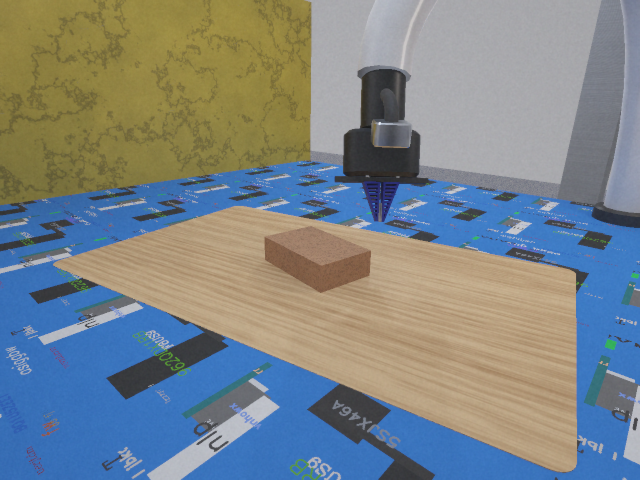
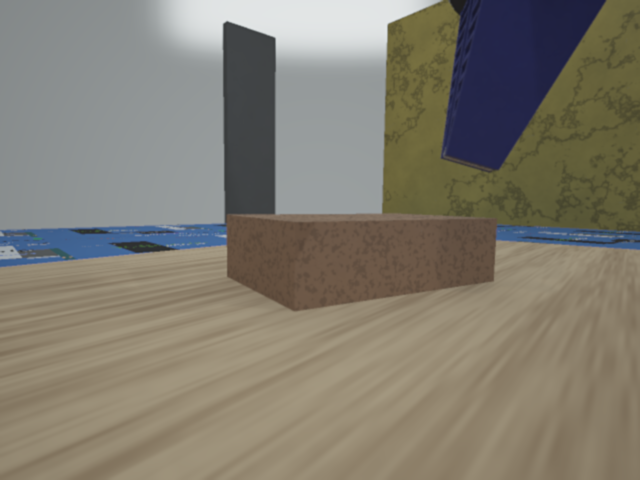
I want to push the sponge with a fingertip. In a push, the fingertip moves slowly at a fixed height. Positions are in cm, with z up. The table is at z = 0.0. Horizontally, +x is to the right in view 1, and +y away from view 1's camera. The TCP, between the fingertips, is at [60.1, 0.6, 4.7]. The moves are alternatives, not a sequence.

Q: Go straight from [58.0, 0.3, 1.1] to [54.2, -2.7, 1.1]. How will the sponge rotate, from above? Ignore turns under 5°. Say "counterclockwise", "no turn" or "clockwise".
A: clockwise

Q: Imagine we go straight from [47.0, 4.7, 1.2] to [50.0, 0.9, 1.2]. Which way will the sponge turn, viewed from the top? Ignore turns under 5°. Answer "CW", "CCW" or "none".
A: none

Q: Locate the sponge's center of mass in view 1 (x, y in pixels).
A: [315, 255]

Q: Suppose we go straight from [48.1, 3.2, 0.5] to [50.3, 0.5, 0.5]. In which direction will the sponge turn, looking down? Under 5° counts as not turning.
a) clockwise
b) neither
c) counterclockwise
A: b

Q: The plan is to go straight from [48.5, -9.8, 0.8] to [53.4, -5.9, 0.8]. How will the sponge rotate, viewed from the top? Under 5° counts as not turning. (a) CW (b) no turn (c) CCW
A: c

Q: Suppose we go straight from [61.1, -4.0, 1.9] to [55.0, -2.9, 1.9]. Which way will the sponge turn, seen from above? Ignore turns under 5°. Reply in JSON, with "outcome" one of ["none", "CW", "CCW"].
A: {"outcome": "CW"}

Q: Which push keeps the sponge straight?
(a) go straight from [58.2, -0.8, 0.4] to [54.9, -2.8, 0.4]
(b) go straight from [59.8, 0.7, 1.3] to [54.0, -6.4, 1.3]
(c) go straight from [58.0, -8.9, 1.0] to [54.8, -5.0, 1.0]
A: (c)

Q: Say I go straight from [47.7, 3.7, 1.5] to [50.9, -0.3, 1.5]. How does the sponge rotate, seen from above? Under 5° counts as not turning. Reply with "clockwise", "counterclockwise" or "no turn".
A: no turn

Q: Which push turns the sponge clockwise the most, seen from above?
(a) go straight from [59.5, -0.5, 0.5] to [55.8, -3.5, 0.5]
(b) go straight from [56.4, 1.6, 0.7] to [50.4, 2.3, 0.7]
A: (a)

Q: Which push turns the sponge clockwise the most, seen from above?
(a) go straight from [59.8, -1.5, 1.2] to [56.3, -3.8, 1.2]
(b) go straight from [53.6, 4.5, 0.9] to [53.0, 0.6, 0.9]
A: (a)

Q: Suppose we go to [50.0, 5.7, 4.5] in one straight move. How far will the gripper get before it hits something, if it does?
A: All the way

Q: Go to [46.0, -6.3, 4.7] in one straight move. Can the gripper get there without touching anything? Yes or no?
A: Yes
